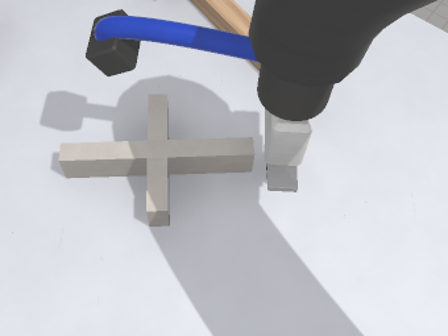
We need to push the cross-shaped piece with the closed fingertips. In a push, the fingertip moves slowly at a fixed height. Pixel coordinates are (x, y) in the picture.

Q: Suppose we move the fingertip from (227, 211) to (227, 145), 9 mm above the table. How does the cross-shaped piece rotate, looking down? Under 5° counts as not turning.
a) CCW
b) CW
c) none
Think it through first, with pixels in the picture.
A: In the picture, it goes mostly up.
The center of mass is at (158, 158).
The push's line passes right of the center of mass.
Pushing up, right of the center of mass, turns it counterclockwise.
Answer: a
